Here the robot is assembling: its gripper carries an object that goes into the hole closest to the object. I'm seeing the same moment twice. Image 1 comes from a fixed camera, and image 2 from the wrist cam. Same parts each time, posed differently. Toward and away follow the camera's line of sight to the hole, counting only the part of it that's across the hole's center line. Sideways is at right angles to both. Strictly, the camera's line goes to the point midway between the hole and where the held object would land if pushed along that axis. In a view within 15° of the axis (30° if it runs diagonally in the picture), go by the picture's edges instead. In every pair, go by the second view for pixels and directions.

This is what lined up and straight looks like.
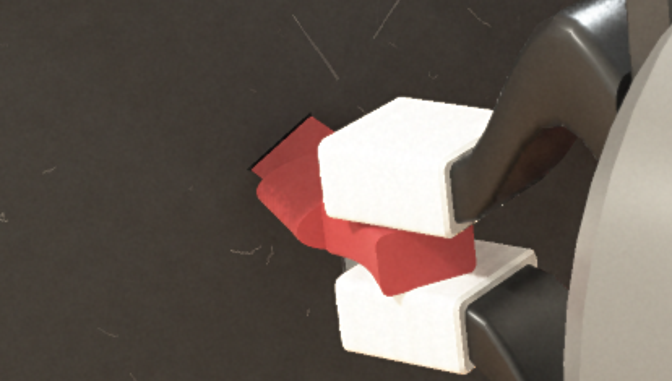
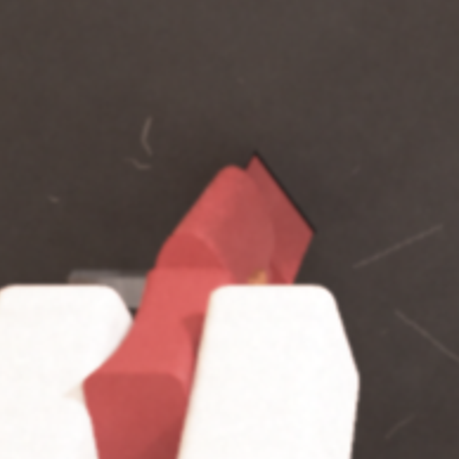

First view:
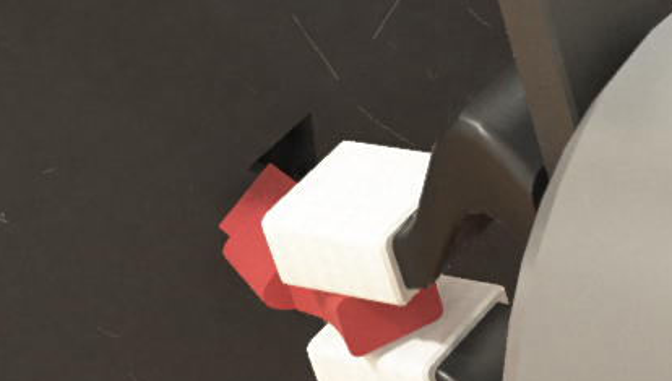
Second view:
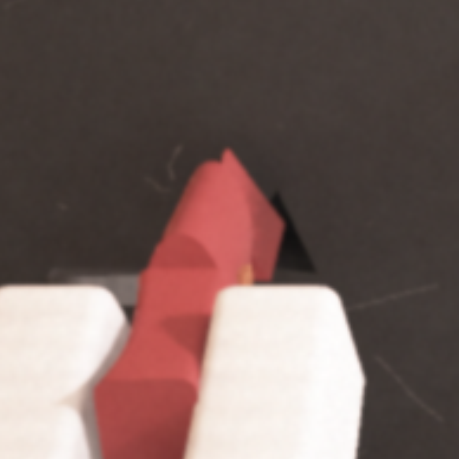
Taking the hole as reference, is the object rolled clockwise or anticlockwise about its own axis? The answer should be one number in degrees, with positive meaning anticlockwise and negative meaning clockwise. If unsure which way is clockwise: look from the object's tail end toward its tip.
+10

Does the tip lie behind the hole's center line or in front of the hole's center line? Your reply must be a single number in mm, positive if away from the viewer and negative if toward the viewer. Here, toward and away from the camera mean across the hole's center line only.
-6

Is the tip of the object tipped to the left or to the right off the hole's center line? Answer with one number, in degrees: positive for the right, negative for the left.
0

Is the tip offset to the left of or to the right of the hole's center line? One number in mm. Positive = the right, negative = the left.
-5

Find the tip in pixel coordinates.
(232, 197)
